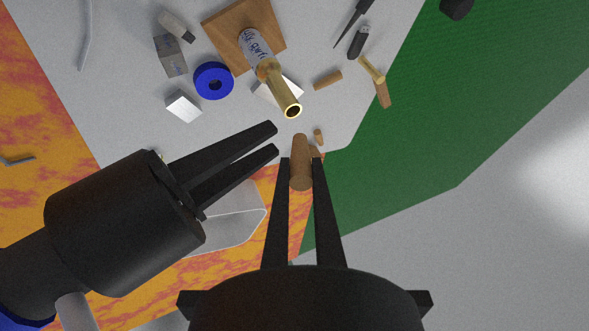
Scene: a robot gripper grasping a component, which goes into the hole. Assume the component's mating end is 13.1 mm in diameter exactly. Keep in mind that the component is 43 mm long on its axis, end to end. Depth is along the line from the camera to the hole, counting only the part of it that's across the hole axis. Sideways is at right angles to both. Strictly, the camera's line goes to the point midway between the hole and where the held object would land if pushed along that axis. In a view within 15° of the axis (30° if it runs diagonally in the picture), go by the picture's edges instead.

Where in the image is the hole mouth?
(293, 111)

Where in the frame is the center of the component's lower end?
(299, 138)

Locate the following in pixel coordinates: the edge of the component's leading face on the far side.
(302, 144)

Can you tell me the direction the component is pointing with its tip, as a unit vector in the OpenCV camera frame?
[0.00, -0.67, 0.74]

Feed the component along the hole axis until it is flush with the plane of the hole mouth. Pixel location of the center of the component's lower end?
(275, 96)

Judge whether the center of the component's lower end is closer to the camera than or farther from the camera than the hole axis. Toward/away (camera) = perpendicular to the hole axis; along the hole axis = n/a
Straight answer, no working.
closer

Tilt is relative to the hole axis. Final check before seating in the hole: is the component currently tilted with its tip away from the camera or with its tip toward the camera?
It is tilted with its tip 23° away from the camera.

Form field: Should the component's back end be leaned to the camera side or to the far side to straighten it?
The back end should be leaned 23° to the far side.

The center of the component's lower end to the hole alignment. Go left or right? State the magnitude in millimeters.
6.3 mm right

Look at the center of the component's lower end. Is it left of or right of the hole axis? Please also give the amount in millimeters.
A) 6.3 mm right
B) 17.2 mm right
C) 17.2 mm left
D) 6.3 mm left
D

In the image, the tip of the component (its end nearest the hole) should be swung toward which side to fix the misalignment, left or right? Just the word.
left

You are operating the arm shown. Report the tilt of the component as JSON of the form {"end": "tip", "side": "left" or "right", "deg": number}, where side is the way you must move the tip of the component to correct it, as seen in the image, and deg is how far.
{"end": "tip", "side": "left", "deg": 16}
